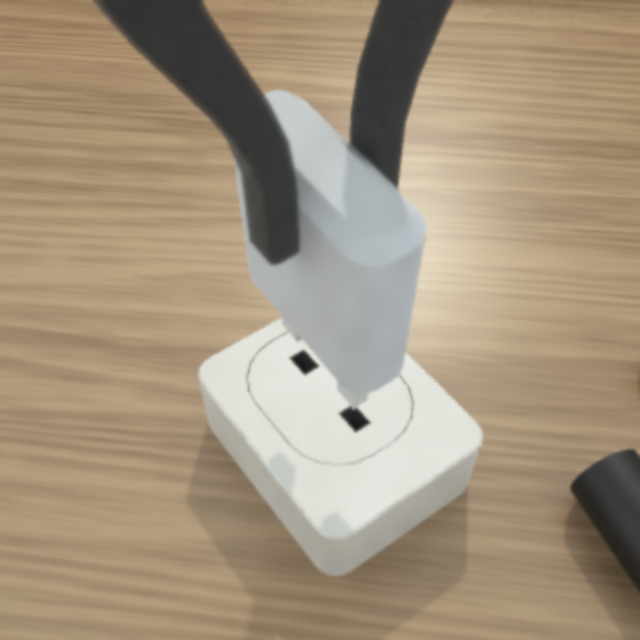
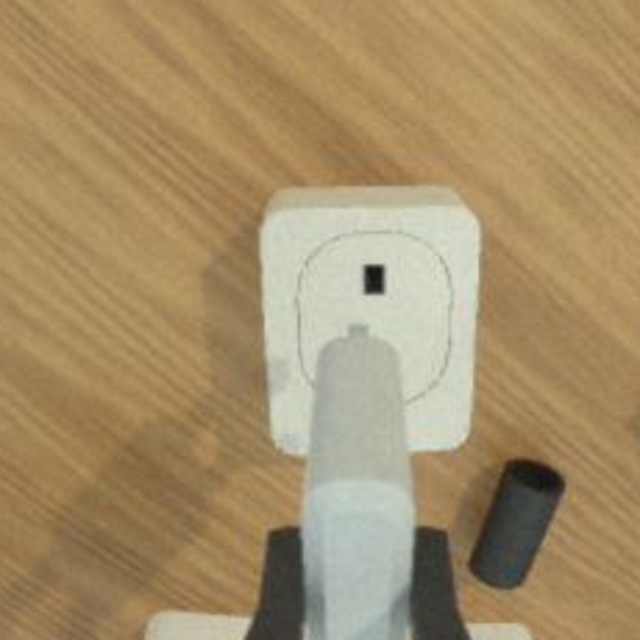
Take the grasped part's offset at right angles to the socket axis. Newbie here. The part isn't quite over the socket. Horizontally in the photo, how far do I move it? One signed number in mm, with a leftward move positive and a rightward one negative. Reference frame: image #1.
-1.3 mm

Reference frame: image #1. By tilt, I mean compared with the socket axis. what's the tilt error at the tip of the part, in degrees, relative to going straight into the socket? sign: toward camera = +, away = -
-5°

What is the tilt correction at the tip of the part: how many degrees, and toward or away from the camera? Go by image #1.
5° toward the camera

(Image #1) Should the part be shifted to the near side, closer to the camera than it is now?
No

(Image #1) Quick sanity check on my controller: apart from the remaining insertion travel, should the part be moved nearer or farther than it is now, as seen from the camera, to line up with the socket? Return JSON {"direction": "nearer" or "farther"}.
{"direction": "farther"}
